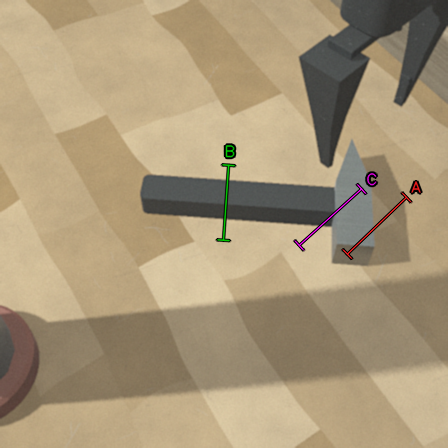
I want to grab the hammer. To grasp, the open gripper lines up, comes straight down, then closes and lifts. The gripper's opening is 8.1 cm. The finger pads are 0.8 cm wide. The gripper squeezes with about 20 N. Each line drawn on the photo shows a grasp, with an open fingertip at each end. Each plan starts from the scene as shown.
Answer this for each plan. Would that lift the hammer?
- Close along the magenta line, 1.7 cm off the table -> No
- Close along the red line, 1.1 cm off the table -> No
